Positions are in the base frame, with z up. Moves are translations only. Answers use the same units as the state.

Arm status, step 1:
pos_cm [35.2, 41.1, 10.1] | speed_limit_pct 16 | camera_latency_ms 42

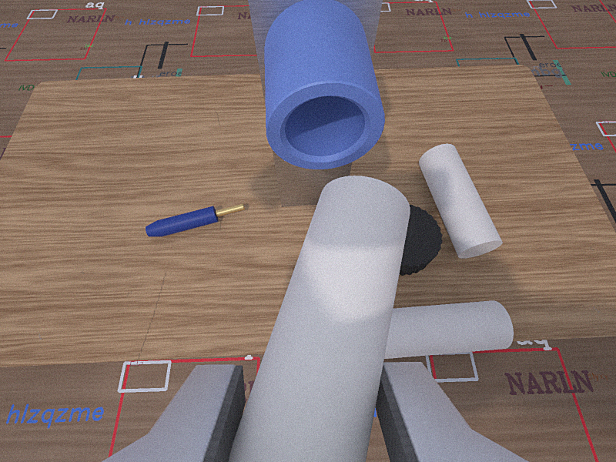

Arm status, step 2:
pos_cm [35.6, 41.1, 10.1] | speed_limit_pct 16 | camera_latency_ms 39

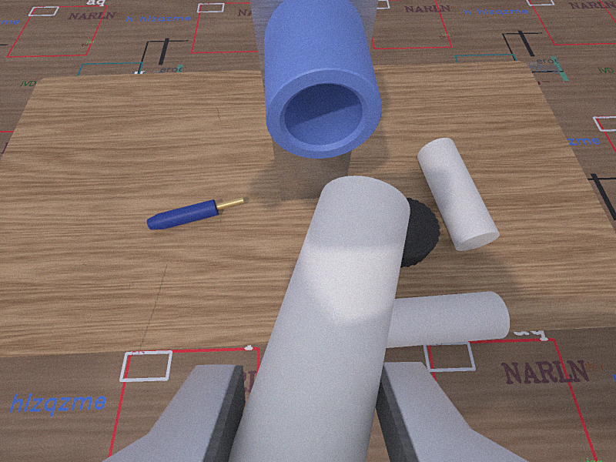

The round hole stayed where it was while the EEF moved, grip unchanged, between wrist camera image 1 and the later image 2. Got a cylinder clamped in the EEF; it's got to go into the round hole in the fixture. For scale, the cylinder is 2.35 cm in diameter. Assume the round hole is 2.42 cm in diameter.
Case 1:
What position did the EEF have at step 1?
[35.2, 41.1, 10.1]
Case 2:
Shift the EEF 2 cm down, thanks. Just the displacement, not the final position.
[0.0, 0.0, -2.0]
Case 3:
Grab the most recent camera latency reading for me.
39 ms
